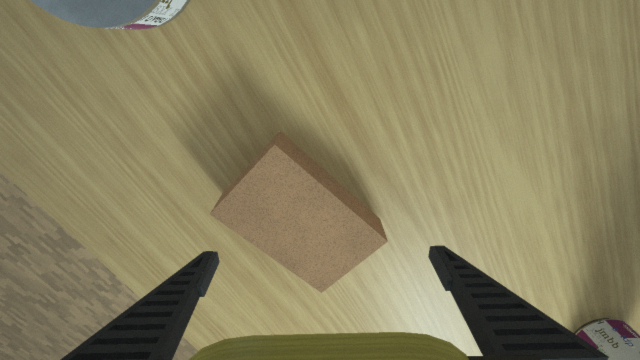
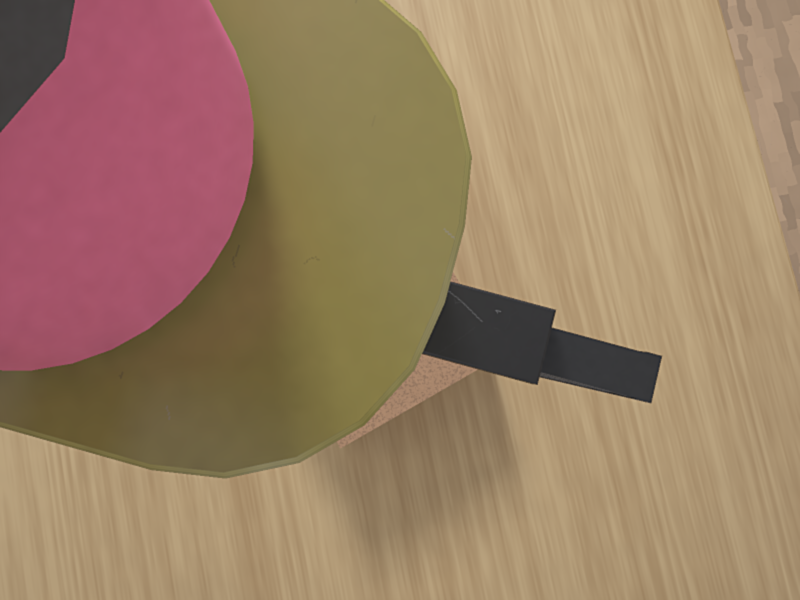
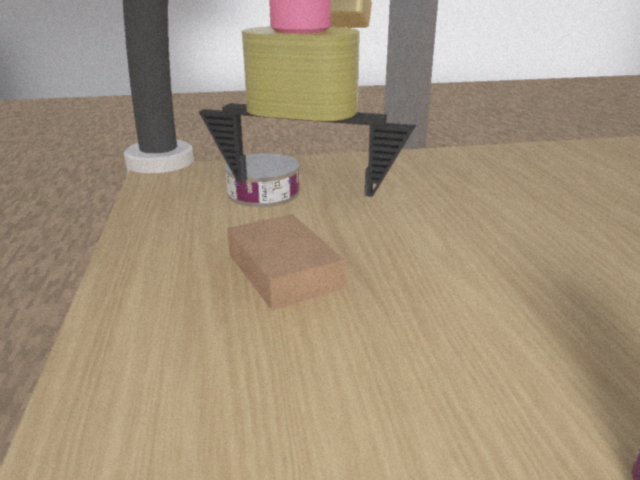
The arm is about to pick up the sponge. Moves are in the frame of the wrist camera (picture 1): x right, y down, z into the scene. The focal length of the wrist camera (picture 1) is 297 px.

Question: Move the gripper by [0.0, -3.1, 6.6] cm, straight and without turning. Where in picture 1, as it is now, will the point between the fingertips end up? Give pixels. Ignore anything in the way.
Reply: [321, 188]

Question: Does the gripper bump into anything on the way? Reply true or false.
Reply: true
